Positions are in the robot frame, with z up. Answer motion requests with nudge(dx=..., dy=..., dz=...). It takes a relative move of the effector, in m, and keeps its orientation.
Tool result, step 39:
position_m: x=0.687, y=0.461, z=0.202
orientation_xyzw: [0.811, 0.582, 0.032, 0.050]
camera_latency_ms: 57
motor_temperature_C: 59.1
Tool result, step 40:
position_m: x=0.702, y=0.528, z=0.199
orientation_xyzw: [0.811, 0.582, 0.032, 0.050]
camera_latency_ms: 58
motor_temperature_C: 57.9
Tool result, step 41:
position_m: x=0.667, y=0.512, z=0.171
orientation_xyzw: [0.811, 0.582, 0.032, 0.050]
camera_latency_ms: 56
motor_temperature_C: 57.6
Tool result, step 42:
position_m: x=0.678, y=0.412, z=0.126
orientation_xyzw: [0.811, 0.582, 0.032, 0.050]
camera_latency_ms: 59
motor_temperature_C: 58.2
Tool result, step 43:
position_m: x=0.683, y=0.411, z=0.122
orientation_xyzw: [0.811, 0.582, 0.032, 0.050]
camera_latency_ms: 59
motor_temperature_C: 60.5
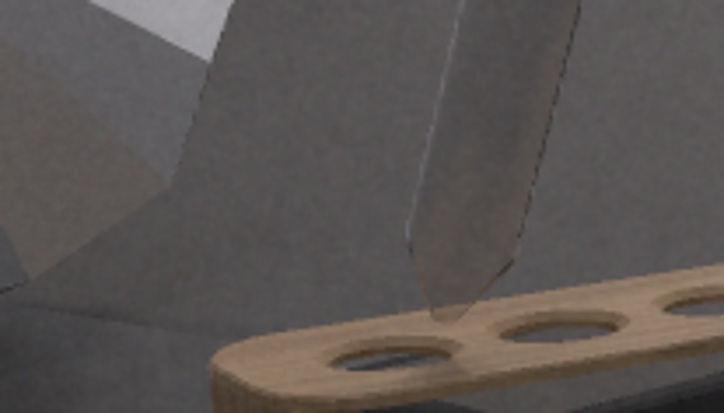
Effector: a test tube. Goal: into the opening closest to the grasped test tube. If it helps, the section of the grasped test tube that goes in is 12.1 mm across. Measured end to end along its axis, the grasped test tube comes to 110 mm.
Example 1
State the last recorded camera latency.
59 ms
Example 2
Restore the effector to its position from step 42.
nudge(dx=-0.005, dy=0.001, dz=0.004)
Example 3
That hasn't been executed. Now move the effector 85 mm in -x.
nudge(dx=-0.085, dy=0.000, dz=0.000)
